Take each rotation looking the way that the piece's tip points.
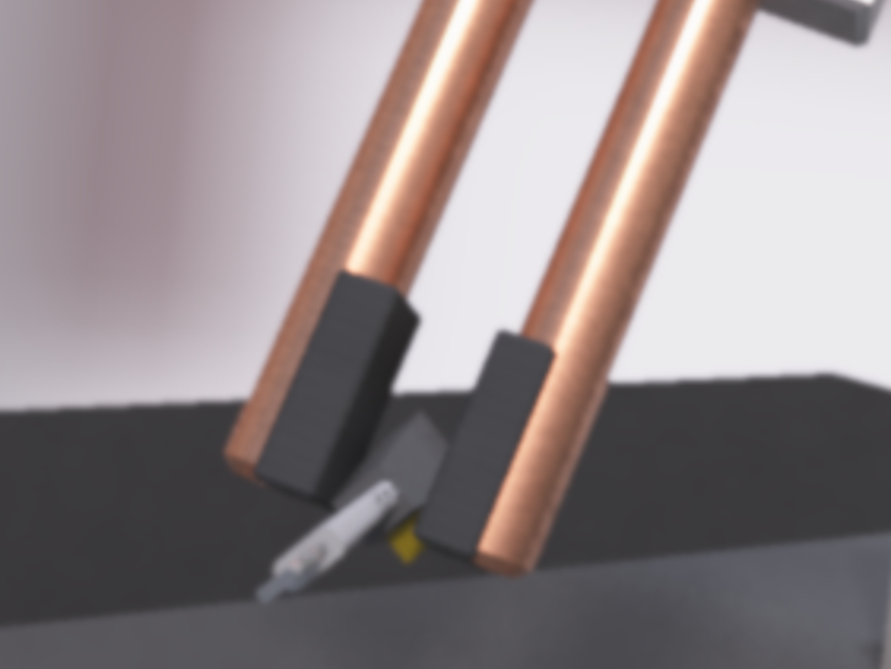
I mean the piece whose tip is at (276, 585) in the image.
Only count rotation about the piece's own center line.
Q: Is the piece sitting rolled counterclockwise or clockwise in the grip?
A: Counterclockwise
